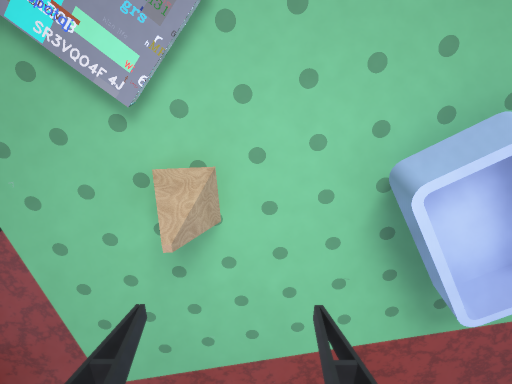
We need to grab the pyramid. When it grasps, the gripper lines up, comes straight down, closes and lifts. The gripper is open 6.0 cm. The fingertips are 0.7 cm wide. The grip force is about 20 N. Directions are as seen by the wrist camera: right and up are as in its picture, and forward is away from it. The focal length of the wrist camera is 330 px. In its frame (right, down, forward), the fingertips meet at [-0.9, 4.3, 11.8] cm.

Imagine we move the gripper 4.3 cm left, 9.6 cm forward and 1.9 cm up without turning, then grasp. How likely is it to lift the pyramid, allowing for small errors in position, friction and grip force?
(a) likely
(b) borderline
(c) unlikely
a

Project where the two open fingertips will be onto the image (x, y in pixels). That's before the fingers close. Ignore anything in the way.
[128, 228] and [221, 228]

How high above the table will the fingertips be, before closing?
4.3 cm
